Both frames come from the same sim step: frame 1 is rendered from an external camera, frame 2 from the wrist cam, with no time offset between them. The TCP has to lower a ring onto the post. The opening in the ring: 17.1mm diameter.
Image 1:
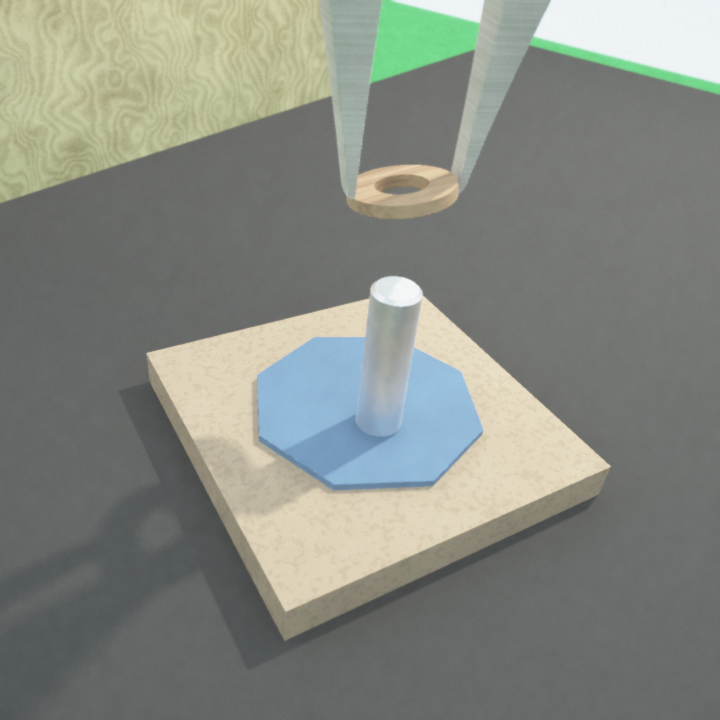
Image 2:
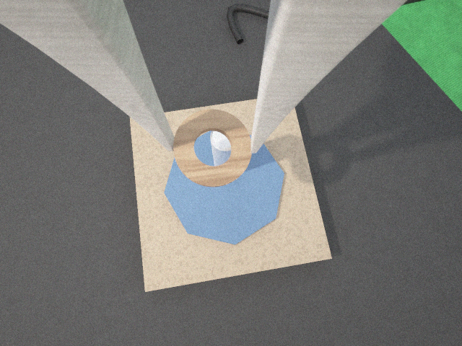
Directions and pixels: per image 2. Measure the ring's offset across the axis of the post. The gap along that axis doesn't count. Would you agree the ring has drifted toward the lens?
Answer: Yes
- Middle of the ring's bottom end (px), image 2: [212, 149]
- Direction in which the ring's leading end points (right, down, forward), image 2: [-0.15, 0.13, 0.98]
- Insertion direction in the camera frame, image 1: [-0.09, 0.79, 0.61]
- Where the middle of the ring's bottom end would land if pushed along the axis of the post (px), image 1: [393, 261]
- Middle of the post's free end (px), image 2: [225, 136]
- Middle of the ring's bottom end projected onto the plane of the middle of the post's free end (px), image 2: [214, 163]
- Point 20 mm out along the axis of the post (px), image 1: [405, 231]
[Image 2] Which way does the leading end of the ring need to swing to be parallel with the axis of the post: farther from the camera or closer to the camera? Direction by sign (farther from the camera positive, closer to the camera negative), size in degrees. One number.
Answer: -8
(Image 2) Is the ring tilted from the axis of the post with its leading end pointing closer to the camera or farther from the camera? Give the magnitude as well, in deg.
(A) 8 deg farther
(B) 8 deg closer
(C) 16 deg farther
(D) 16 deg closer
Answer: A
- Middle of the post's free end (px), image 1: [397, 288]
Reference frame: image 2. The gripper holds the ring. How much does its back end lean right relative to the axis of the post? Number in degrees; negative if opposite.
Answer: 7
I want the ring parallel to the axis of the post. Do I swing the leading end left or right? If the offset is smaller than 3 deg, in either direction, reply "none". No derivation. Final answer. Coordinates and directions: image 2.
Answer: Right
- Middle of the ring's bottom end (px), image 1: [402, 197]
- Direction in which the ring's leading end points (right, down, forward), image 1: [0.08, 0.83, 0.56]
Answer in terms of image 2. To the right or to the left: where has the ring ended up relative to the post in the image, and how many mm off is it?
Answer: To the left, 6.7 mm
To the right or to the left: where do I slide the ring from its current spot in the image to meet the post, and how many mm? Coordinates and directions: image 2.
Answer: To the right, 6.7 mm
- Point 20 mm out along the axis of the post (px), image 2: [224, 119]
